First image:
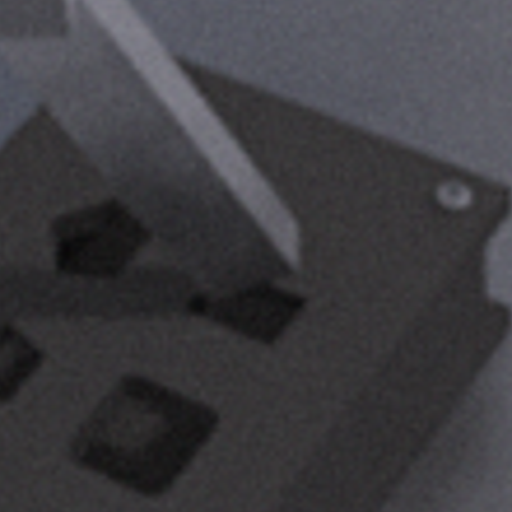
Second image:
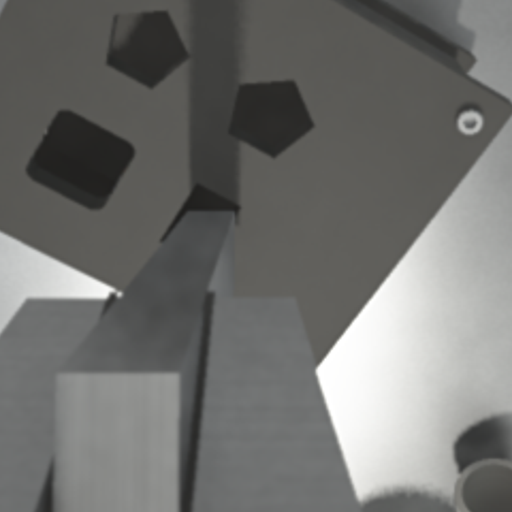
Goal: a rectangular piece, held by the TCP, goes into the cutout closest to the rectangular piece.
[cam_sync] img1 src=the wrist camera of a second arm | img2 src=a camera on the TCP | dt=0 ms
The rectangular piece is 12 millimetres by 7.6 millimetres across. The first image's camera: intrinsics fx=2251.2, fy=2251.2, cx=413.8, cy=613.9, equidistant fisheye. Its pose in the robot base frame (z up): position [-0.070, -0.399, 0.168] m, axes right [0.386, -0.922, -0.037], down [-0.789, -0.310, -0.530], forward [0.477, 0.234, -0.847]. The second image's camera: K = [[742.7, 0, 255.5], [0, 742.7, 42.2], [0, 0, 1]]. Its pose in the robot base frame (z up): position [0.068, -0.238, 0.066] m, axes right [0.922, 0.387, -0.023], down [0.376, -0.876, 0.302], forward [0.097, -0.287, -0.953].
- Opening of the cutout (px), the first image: [246, 304]
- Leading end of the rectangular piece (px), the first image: [254, 263]
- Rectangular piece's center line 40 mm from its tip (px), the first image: [83, 50]
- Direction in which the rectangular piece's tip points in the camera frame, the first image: [0.42, 0.48, 0.77]
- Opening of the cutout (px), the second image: [200, 224]
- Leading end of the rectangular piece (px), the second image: [211, 248]
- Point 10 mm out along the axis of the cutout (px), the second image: [194, 258]
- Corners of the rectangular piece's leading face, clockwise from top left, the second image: [188, 210], [234, 211], [234, 286], [187, 286]
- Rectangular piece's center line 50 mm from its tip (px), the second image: [171, 344]
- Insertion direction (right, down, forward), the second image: [0.02, -0.30, 0.95]
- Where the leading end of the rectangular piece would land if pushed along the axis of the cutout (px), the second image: [213, 231]
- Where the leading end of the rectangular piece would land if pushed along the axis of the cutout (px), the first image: [258, 290]

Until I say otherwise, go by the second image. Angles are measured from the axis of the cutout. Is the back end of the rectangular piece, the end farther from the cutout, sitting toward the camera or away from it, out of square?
Toward the camera

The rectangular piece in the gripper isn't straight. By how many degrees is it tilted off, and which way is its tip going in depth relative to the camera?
22.7°, tip away from the camera

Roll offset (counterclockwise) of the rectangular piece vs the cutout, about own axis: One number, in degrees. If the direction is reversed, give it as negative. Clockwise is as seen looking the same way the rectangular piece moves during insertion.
31.1

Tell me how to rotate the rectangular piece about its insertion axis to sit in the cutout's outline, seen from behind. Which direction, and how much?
Clockwise, 31.1 degrees

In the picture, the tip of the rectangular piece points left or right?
right

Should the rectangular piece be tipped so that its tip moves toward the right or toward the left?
Its tip should move toward the left.

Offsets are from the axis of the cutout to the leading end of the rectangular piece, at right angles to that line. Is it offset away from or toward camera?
Away

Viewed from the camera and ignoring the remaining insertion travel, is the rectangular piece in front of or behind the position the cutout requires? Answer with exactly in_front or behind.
behind

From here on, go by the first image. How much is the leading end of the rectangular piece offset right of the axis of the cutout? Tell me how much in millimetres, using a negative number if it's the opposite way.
2

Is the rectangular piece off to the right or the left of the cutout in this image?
The right
